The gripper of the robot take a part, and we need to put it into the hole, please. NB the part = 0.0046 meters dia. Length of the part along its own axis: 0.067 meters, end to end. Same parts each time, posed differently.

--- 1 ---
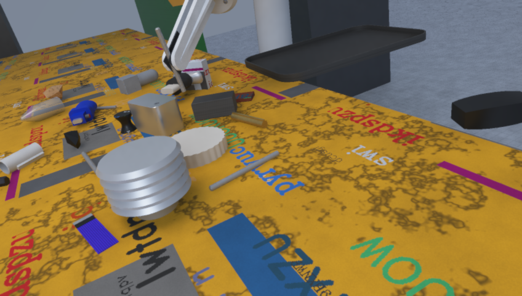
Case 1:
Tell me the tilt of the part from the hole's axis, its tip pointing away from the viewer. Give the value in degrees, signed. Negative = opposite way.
7.8

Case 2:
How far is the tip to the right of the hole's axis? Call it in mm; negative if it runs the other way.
29.9
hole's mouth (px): (156, 103)
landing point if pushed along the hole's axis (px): (186, 99)

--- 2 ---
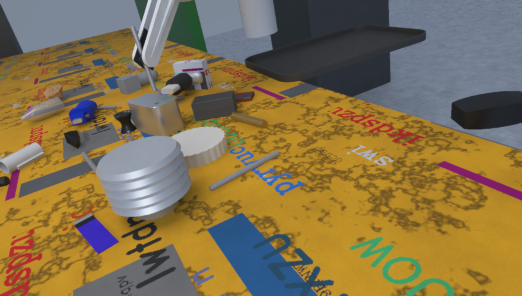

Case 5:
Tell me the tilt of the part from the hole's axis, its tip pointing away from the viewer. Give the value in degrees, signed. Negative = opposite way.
-8.7

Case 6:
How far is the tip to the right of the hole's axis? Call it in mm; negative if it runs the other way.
2.2
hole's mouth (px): (156, 103)
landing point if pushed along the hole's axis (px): (158, 102)
